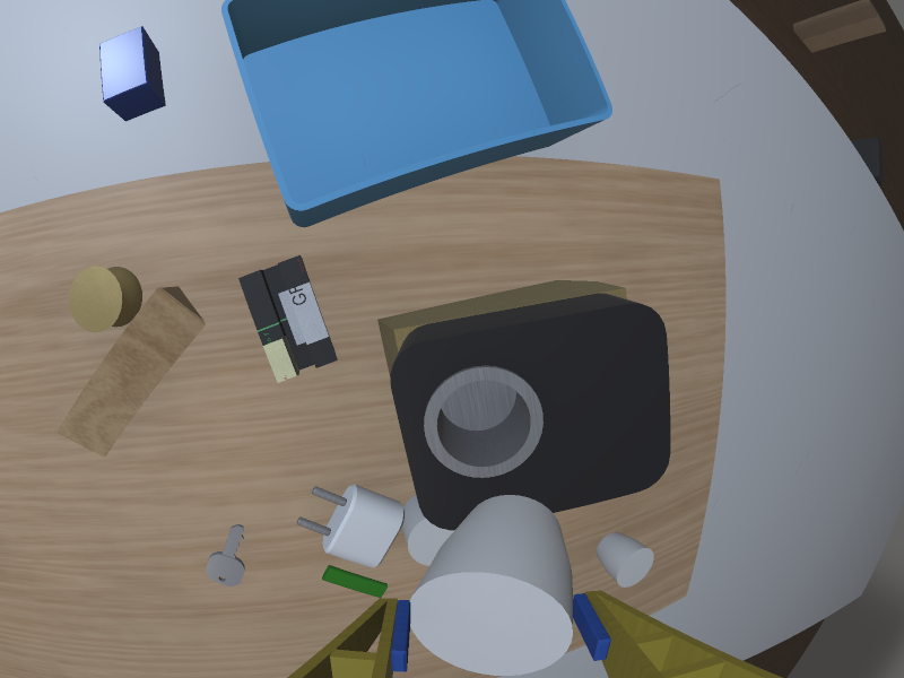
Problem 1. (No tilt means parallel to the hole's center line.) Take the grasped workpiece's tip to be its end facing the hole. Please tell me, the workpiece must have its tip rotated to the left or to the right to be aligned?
To the left.
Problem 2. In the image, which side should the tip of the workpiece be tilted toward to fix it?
Left
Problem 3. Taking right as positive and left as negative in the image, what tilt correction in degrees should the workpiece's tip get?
-16°
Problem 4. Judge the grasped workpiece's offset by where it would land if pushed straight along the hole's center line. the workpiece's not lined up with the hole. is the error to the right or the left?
to the right
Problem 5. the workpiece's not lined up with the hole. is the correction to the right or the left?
to the left
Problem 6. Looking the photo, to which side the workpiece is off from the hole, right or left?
Right
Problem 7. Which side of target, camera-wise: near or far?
Far.
